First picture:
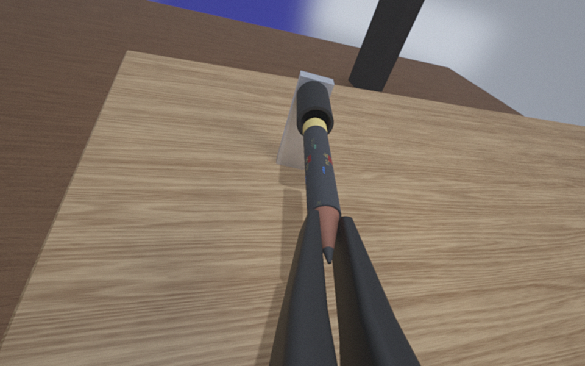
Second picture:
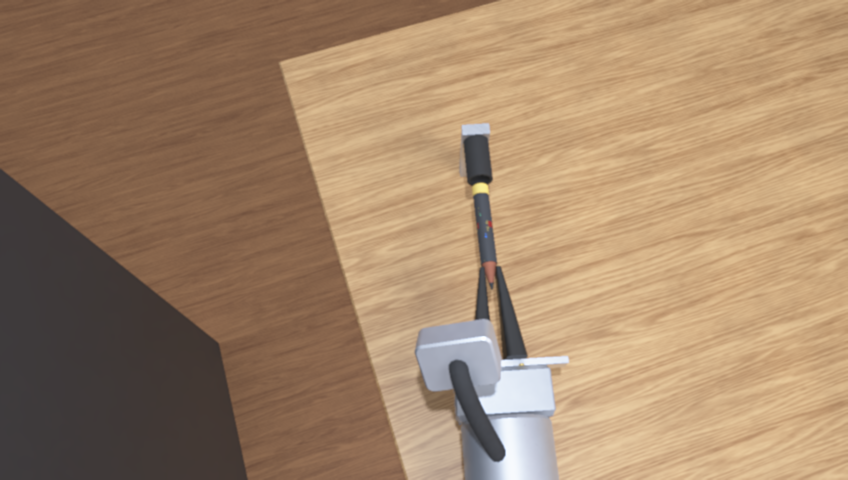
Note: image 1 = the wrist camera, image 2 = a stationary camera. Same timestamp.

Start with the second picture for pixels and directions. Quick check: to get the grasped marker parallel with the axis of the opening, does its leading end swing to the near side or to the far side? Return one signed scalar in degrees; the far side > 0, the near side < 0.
0

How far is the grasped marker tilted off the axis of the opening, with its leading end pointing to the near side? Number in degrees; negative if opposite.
0
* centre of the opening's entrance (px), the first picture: (315, 123)
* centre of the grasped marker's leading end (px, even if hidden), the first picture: (314, 128)
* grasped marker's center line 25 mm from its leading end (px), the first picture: (316, 149)
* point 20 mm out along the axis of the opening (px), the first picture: (316, 139)
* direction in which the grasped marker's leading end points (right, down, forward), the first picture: [0.00, -0.63, 0.78]
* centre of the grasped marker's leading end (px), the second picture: (479, 186)
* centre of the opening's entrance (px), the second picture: (480, 180)
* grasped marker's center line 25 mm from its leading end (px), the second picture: (482, 210)
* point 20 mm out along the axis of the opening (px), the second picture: (482, 199)
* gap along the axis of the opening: 6.3 mm
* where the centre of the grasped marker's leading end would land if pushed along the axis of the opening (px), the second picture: (479, 180)
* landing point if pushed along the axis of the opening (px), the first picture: (314, 123)
